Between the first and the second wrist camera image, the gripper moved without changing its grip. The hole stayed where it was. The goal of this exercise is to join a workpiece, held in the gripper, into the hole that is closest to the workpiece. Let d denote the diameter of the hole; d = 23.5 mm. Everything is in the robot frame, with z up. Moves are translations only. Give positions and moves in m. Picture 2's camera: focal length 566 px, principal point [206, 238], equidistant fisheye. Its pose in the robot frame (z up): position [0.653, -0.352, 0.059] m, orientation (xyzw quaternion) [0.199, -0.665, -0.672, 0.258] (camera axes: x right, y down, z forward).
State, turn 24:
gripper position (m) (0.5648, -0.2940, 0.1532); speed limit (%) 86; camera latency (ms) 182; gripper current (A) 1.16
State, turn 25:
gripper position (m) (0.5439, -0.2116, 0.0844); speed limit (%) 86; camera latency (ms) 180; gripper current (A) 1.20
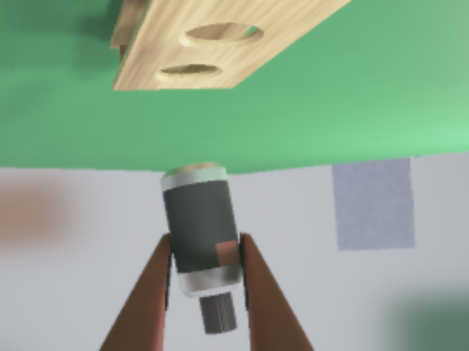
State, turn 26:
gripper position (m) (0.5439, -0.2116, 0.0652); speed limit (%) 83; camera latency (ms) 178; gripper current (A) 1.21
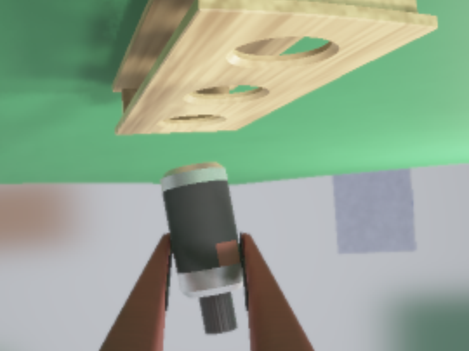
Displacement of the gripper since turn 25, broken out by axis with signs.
(0.0000, 0.0000, -0.0192)
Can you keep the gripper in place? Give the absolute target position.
(0.5439, -0.2116, 0.0652)
